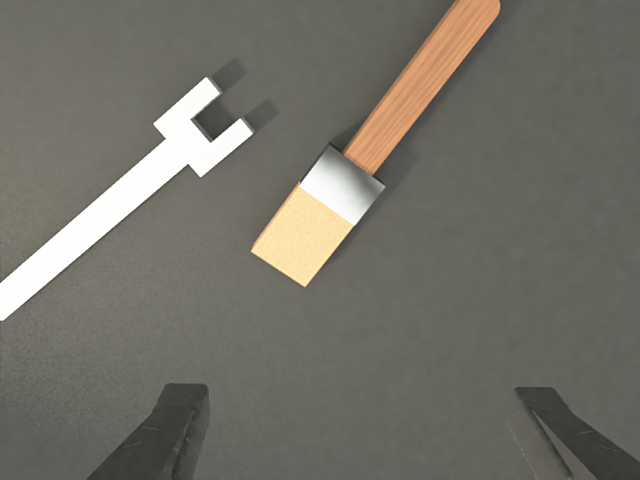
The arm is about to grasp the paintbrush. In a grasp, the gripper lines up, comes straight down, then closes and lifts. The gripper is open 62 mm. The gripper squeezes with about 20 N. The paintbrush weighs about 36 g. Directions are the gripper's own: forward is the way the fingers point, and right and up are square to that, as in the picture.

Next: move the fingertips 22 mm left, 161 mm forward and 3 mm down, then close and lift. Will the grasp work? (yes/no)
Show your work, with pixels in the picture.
Open fingertips: [234, 204] and [350, 206]
Their height above the table: 6 mm
Way in: a finger hits the paintbrush at [367, 203].
Answer: no
